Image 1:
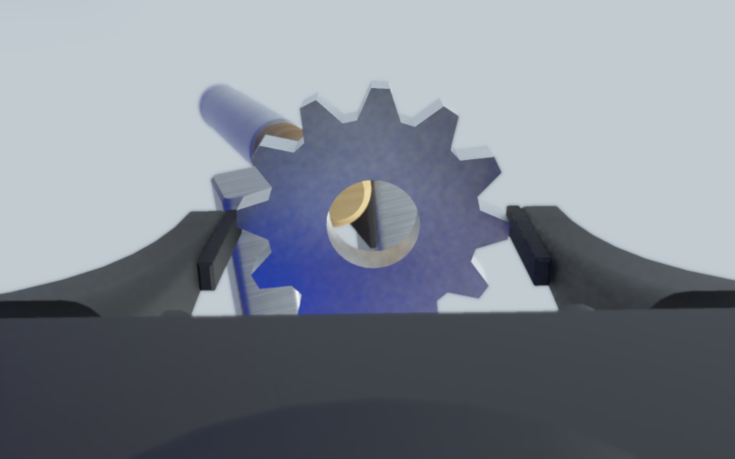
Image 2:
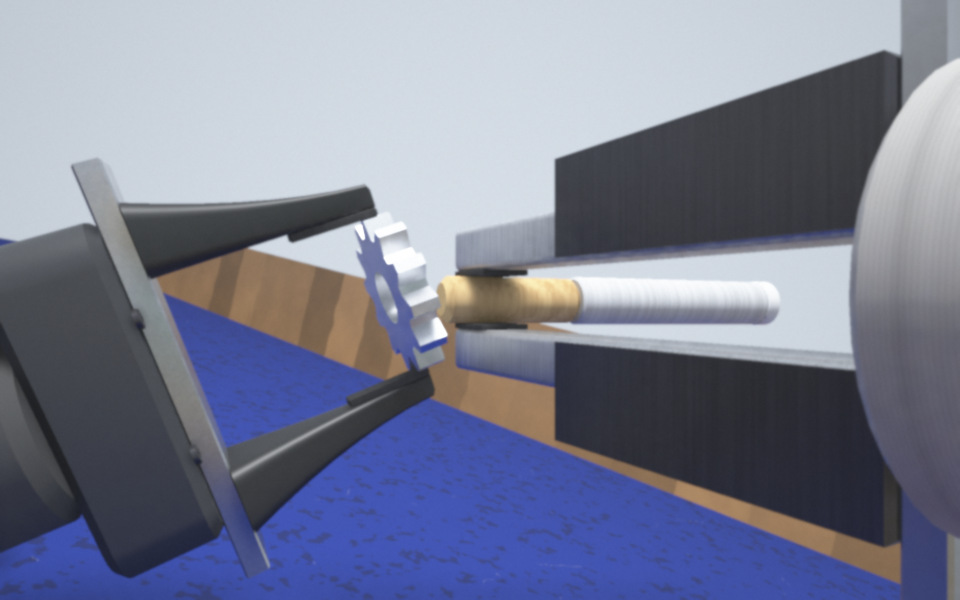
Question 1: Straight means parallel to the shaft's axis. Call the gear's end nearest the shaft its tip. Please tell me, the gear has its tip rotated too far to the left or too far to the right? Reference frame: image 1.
Too far to the right.
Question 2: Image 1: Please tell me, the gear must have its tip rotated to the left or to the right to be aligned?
To the left.
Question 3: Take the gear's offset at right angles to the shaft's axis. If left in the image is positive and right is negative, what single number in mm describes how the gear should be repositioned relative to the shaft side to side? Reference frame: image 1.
+2.9 mm
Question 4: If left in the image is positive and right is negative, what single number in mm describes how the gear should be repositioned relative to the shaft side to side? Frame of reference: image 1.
+2.9 mm
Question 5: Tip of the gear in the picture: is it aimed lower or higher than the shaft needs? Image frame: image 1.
higher
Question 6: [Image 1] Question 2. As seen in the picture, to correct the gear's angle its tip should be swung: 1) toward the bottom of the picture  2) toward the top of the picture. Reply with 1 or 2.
1
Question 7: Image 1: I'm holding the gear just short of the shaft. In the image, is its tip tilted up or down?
Up
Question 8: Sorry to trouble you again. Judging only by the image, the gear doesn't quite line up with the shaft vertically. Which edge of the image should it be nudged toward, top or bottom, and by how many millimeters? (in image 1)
Top, 0.8 mm
